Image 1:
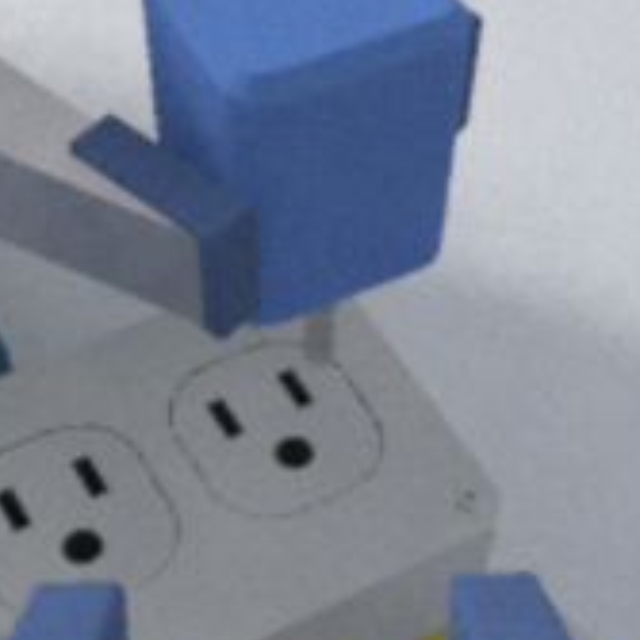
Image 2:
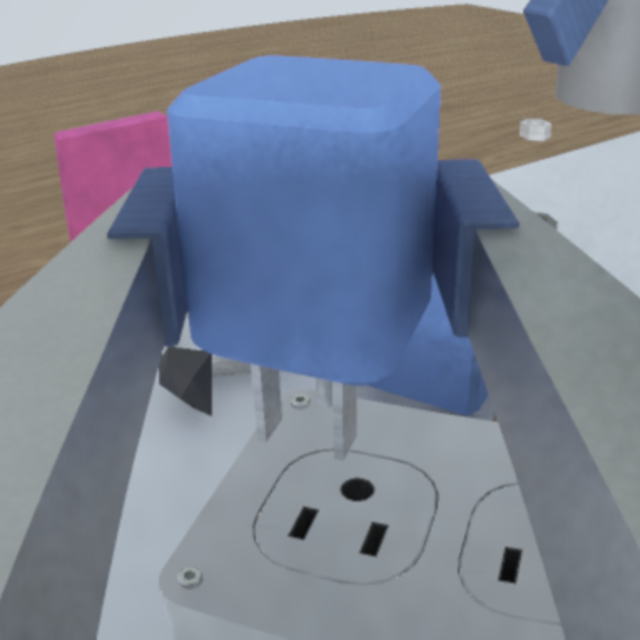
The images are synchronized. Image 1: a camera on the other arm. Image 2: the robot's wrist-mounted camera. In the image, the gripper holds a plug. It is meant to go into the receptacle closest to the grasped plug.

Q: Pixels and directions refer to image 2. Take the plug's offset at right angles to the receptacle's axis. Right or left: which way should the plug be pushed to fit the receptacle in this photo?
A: It should be pushed to the right.

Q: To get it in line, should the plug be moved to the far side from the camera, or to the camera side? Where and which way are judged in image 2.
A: To the camera side, 1 mm.

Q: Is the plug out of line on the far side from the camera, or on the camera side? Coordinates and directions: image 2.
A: On the far side from the camera, 1 mm.
